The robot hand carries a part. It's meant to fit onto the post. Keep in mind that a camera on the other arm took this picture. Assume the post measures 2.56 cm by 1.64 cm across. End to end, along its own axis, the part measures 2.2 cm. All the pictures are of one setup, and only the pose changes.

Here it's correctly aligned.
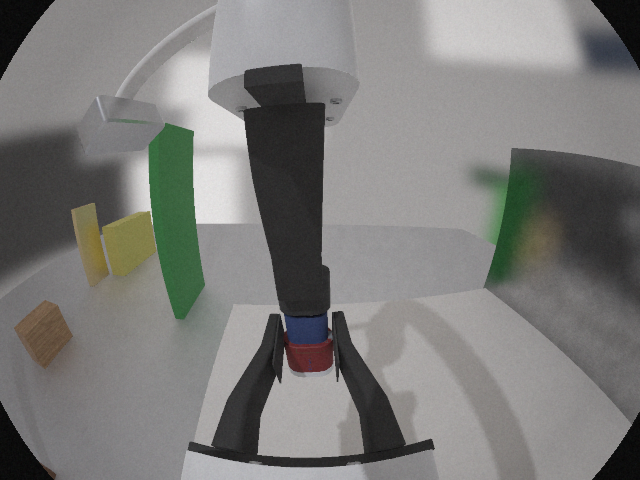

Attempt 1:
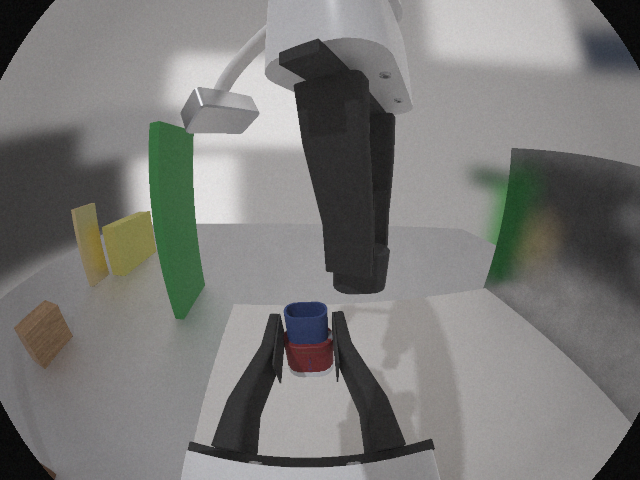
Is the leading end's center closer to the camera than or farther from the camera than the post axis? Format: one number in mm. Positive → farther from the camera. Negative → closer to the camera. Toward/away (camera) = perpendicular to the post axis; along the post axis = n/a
2.5
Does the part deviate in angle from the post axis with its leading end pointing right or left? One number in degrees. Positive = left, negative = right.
3
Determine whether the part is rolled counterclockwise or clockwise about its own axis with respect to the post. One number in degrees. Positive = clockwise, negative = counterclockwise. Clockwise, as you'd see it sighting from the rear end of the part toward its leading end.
0
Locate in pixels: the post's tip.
(305, 309)

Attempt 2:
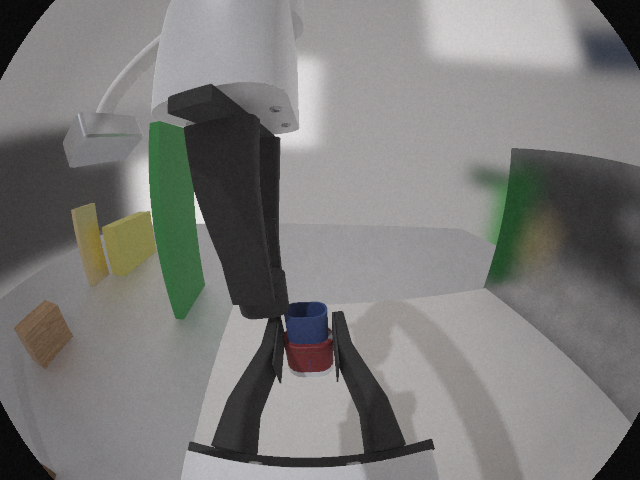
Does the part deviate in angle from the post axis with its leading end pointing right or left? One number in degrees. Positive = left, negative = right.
0
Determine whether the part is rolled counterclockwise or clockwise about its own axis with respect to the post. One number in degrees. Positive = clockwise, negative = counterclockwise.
-9
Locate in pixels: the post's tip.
(305, 309)

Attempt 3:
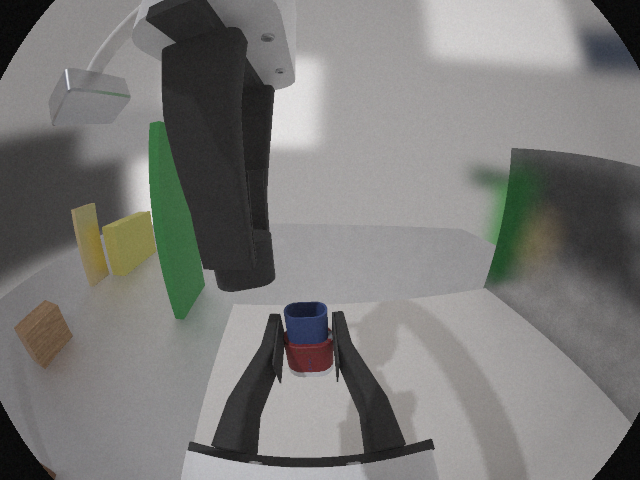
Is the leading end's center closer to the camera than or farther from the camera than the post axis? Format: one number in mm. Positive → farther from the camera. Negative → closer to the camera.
-7.0
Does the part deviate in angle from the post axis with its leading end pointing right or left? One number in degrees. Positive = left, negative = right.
1
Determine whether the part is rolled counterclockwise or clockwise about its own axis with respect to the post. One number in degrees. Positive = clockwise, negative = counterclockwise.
-22
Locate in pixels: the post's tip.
(305, 309)

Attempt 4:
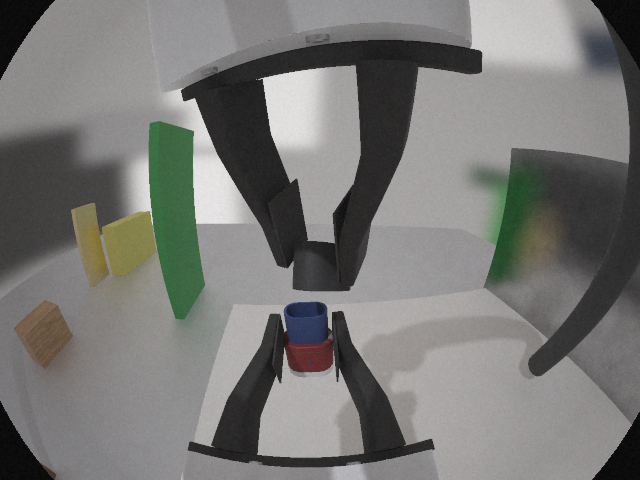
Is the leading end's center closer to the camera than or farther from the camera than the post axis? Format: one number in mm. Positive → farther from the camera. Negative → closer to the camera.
-13.7
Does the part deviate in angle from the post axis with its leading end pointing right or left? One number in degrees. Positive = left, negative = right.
6
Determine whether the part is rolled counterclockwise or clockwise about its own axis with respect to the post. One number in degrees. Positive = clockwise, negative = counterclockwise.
-33
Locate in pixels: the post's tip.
(305, 309)

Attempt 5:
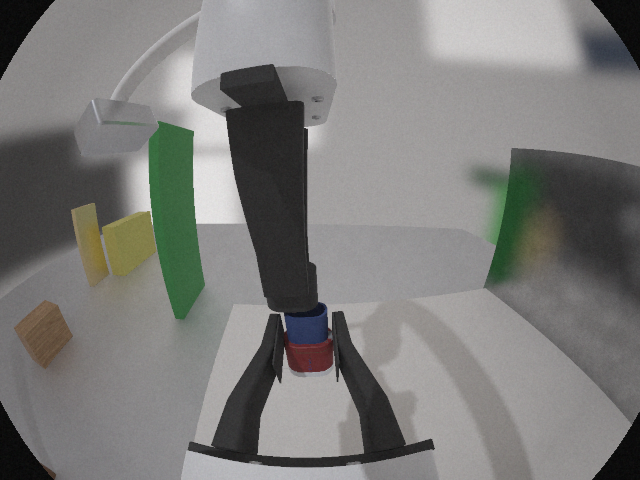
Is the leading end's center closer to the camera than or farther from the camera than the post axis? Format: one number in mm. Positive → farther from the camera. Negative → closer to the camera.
2.2
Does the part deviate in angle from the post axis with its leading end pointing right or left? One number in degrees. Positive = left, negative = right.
0
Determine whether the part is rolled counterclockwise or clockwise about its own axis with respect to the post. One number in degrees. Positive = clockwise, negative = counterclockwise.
0
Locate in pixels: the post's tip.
(305, 309)

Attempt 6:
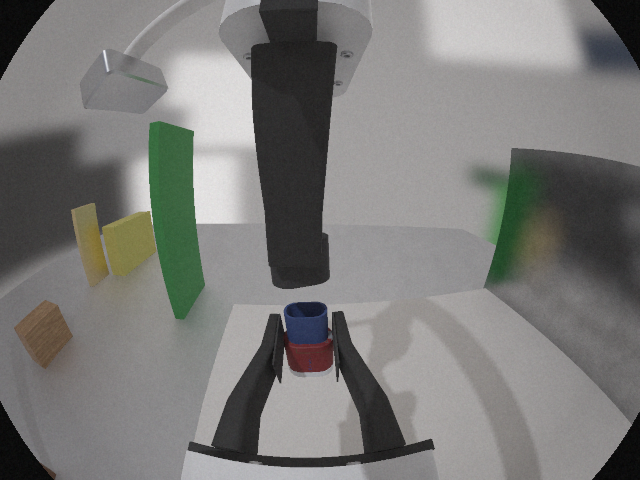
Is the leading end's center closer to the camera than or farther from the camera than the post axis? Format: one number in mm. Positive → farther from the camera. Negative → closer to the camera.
-6.5
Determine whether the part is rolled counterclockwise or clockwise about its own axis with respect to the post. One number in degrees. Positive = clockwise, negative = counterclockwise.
-16
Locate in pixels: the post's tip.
(305, 309)

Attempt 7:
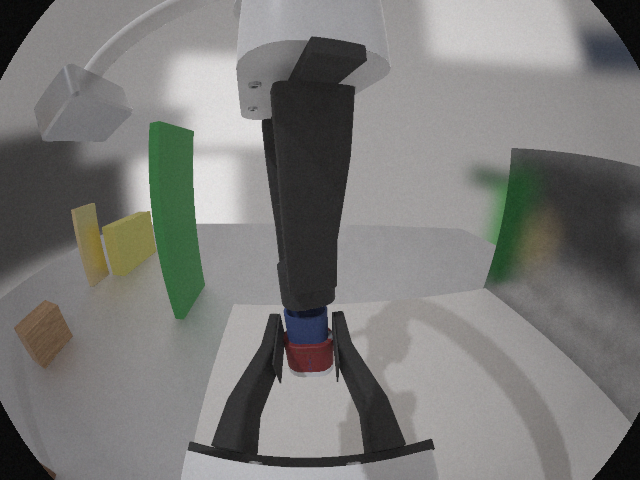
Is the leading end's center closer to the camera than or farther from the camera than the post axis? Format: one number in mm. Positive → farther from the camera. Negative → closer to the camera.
-3.6
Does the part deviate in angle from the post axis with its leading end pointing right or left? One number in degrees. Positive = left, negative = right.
0
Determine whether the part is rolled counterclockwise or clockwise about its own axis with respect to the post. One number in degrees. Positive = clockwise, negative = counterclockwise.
-16
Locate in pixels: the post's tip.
(305, 309)
